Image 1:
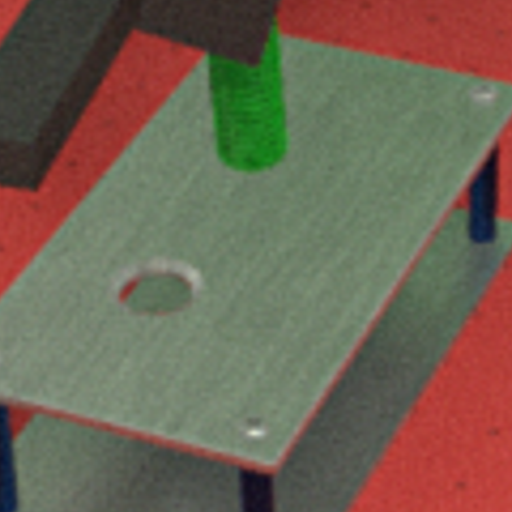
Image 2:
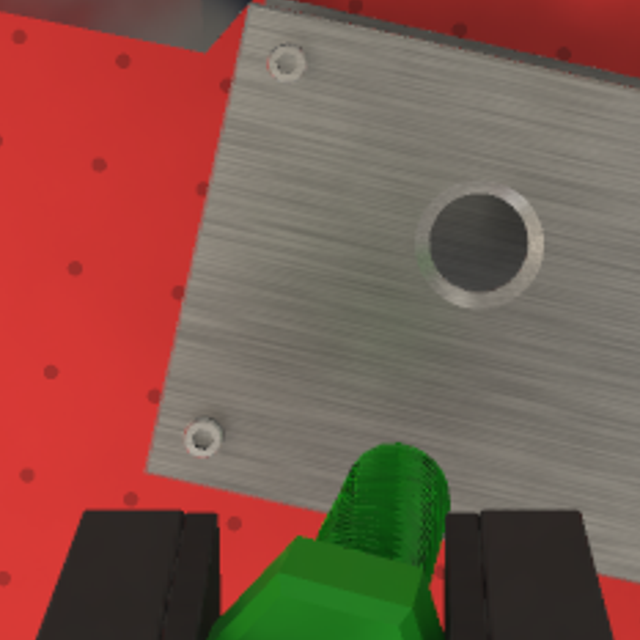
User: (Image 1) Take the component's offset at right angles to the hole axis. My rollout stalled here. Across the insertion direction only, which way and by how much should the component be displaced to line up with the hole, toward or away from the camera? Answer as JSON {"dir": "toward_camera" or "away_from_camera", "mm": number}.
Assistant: {"dir": "away_from_camera", "mm": 13}

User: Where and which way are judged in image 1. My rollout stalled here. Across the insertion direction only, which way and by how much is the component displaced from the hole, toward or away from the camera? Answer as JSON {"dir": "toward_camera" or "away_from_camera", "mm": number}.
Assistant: {"dir": "toward_camera", "mm": 13}

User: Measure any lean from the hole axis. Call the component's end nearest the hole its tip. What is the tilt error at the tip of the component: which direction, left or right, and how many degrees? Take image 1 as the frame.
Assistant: Right, 2°

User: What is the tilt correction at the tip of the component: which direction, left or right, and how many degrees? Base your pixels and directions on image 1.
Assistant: Left, 2°

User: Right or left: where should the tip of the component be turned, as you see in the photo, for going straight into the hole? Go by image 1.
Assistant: left

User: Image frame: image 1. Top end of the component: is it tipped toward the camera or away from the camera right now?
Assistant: toward

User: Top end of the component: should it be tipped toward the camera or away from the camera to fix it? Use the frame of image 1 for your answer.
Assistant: away

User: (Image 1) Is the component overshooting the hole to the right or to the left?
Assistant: right
